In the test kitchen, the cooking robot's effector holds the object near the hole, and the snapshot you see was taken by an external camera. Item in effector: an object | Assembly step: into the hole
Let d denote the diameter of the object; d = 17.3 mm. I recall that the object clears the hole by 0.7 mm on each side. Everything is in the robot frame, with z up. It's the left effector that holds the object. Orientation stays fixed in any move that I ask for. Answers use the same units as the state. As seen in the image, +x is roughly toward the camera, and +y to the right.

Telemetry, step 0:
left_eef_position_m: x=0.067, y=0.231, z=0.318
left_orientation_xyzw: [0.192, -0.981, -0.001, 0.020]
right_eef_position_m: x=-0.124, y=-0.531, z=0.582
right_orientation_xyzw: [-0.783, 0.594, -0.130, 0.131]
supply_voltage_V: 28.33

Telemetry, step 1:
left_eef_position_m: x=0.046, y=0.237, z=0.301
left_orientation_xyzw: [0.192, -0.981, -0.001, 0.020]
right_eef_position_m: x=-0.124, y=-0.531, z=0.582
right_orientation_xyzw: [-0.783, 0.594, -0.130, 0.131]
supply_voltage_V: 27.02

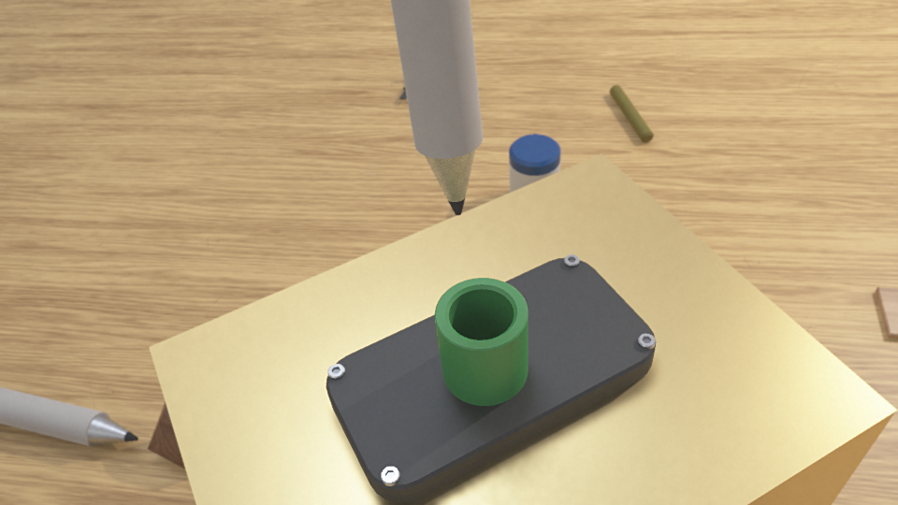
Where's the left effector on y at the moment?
0.237
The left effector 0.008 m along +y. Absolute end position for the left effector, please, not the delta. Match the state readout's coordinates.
x=0.046, y=0.245, z=0.301
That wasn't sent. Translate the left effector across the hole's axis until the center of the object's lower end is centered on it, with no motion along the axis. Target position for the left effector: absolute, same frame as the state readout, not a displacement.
x=0.060, y=0.240, z=0.301
